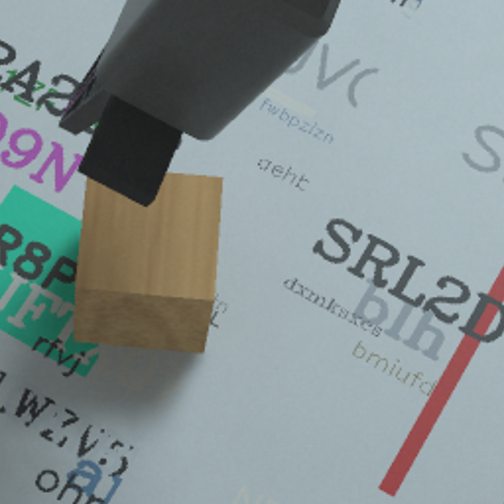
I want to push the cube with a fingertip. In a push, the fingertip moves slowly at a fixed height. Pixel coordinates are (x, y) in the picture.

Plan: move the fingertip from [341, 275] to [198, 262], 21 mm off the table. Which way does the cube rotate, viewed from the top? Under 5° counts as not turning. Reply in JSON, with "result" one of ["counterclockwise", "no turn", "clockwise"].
{"result": "no turn"}

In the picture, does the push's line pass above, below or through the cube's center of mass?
Through it

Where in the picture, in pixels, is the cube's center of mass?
[146, 260]
